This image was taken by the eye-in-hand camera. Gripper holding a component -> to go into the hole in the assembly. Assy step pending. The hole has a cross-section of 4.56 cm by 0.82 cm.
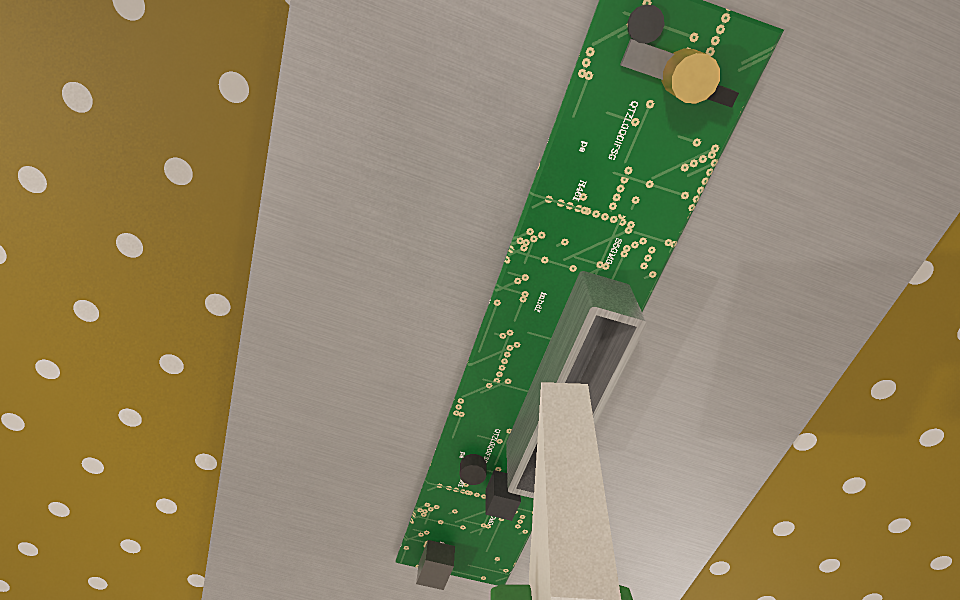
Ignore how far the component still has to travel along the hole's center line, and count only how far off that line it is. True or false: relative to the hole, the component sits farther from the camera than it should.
False

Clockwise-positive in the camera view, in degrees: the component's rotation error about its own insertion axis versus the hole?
-17°

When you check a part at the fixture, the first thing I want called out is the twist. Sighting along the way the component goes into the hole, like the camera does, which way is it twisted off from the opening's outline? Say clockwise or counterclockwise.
counterclockwise

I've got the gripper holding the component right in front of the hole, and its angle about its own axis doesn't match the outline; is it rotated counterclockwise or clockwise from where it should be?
It's rotated 17° counterclockwise from where it should be.

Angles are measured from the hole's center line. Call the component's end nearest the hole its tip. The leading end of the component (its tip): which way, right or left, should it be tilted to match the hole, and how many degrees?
Left, 3°

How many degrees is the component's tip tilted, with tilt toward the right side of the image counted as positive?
3°

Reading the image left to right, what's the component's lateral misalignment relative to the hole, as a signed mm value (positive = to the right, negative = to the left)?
-5.1 mm

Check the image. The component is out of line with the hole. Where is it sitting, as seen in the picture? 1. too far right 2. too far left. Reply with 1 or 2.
2

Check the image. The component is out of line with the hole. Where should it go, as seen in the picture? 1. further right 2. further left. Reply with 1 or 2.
1
